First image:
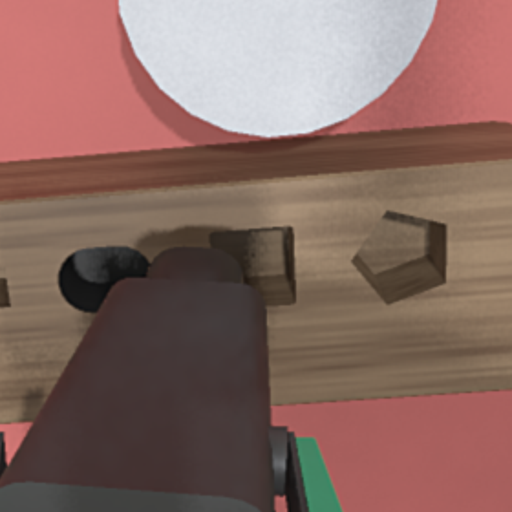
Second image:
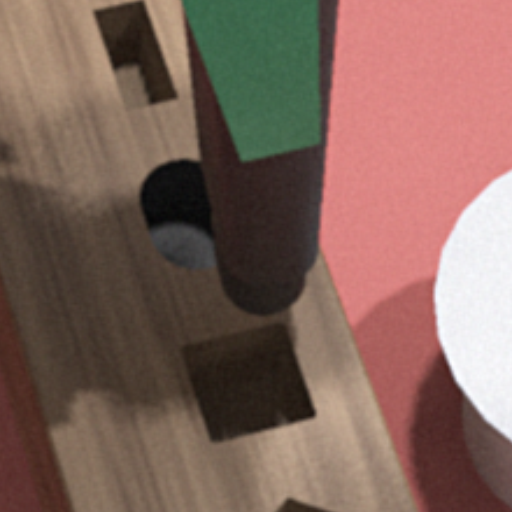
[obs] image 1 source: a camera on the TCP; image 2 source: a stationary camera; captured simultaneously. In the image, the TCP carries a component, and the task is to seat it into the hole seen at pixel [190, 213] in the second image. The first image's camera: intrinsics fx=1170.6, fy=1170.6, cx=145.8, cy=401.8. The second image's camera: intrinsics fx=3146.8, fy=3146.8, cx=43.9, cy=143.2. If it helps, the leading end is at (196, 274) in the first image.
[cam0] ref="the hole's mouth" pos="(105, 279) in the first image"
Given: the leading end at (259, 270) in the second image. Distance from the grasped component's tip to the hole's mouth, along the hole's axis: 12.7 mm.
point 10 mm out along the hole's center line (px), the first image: (102, 298)
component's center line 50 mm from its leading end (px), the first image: (162, 407)
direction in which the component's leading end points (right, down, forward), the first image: [0.14, -0.49, 0.86]
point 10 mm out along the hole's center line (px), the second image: (193, 180)
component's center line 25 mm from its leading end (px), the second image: (257, 172)
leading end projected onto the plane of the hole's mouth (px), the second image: (253, 310)
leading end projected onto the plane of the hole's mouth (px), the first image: (196, 252)

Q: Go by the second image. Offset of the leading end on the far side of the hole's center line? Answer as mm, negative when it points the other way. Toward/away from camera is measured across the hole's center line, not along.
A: -14.9

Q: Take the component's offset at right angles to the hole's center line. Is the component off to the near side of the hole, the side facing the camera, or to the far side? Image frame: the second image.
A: near

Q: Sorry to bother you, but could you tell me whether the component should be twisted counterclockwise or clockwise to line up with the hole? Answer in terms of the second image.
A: Counterclockwise

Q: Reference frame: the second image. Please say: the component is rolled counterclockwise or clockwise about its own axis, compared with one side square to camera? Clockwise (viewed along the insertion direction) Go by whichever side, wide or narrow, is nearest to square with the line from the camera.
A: counterclockwise

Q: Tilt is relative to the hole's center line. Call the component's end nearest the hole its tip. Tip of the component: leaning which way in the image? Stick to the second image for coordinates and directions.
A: Right

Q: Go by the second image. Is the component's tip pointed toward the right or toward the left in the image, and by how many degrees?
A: Toward the right, 5°

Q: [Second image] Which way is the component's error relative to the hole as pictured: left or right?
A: Right

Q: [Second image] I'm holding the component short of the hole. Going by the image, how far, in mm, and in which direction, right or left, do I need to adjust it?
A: 11.1 mm, left

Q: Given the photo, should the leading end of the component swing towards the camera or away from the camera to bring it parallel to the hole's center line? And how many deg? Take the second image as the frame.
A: away, 5°

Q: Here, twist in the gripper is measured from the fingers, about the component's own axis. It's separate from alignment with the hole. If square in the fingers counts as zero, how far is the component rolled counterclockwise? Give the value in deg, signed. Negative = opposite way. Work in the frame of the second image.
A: 0
